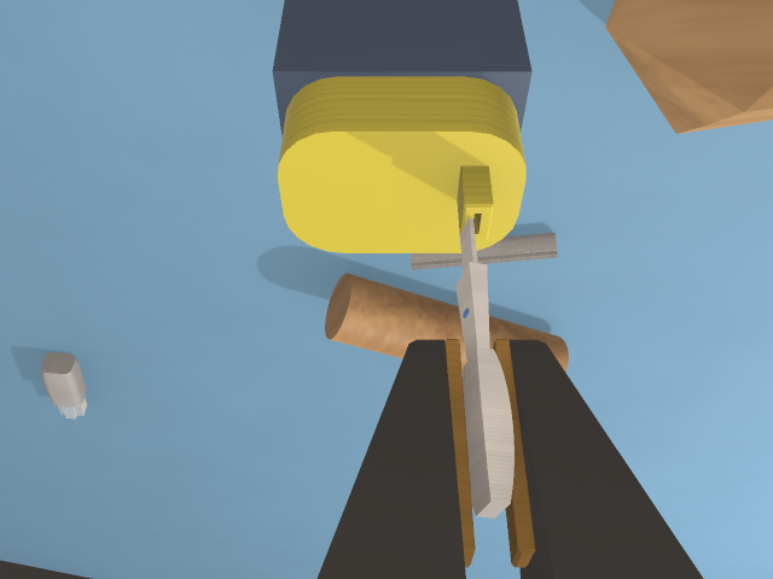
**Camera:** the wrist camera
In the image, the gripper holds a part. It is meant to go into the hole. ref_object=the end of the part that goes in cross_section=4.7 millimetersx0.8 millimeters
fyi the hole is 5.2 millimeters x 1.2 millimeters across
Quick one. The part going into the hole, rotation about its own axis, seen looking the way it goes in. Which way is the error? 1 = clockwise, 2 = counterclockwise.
1
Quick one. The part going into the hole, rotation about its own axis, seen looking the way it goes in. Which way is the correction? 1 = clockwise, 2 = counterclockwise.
2
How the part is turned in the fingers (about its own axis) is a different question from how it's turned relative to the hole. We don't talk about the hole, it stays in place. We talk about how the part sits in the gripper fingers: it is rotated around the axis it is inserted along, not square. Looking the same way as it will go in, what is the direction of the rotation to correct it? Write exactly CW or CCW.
CCW
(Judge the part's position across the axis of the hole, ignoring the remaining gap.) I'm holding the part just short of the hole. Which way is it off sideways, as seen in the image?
Left.
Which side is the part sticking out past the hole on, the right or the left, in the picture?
left
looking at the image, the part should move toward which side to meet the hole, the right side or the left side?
the right side
